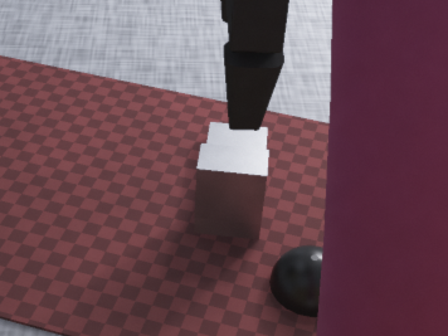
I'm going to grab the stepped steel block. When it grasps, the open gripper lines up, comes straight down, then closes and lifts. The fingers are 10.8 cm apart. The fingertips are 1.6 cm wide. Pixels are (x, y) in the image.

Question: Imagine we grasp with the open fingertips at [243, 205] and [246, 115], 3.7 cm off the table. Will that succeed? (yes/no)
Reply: yes
